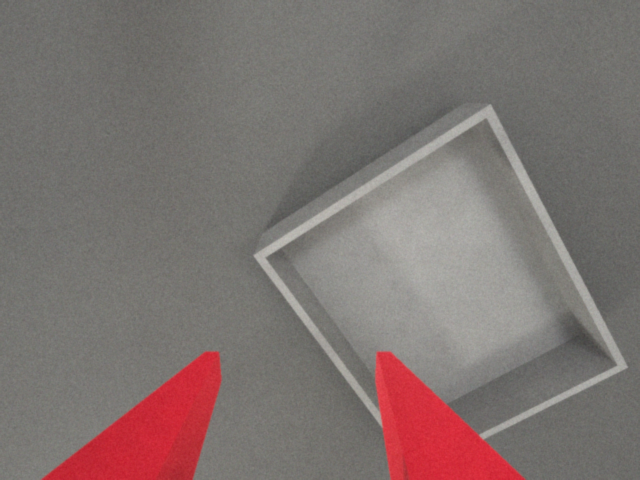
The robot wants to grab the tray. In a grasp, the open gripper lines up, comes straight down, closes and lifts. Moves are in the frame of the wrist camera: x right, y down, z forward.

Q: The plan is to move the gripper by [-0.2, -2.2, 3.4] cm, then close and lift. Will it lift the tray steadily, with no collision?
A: No.

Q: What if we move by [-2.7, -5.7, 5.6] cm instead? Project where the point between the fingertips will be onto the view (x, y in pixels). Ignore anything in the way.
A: [252, 226]
